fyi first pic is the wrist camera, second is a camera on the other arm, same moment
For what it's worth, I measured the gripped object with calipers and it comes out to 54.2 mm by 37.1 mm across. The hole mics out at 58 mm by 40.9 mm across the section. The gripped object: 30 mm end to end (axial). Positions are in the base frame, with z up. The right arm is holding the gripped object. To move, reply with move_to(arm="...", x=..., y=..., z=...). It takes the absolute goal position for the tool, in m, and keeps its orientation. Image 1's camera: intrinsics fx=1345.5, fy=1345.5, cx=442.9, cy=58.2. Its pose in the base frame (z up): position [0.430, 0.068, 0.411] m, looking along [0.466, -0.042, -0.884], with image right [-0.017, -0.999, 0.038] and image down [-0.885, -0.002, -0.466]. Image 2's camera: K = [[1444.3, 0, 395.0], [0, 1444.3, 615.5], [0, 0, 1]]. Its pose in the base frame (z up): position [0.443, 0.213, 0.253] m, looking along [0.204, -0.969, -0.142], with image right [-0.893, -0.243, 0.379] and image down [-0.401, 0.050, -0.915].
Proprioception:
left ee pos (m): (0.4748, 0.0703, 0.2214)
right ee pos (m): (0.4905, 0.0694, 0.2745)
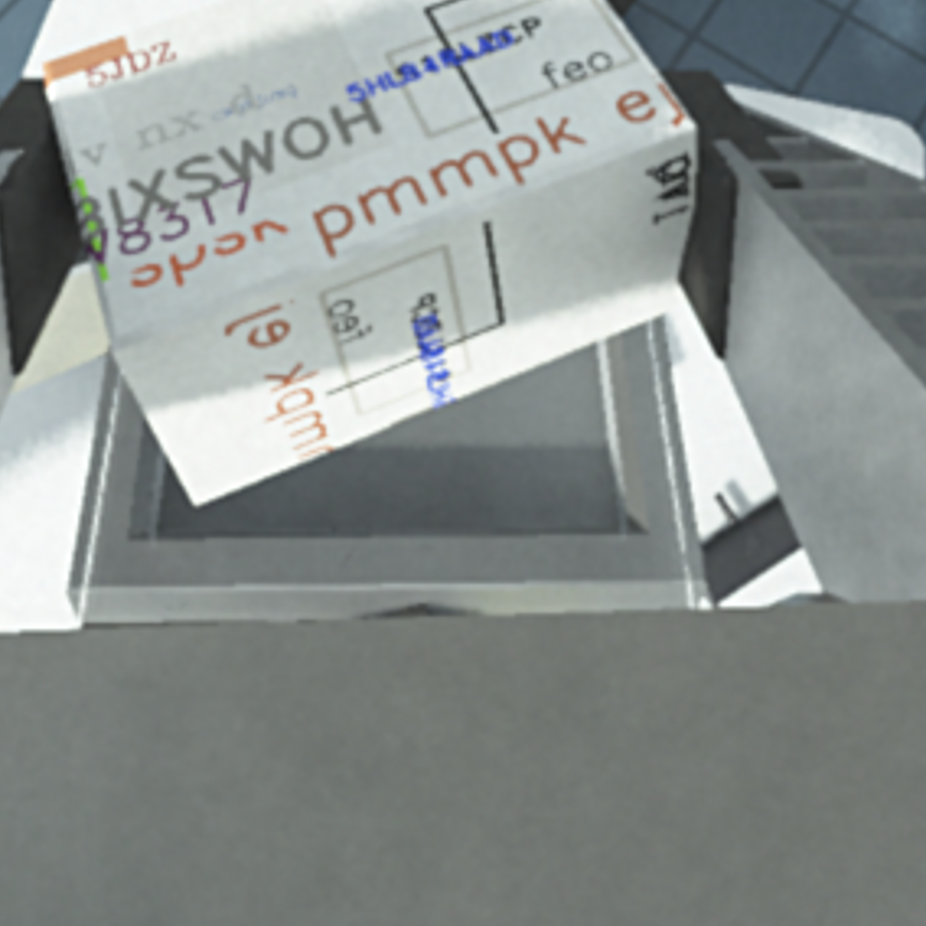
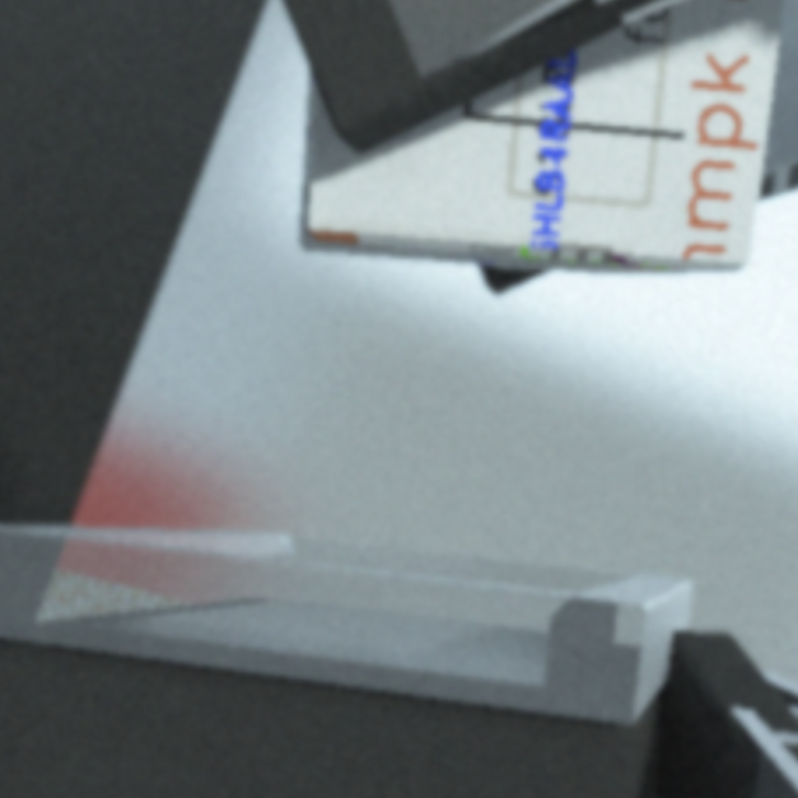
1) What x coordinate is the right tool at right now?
0.4905

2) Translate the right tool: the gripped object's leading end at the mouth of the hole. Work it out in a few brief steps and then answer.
Now at (0.4905, 0.0694, 0.2745)
Move by (-0.0034, 0.0001, -0.0313)
x: 0.4905 - 0.0034 = 0.4871
y: 0.0694 + 0.0001 = 0.0695
z: 0.2745 - 0.0313 = 0.2432
=> move_to(arm="right", x=0.4871, y=0.0695, z=0.2432)

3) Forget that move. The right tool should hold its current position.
move_to(arm="right", x=0.4905, y=0.0694, z=0.2745)
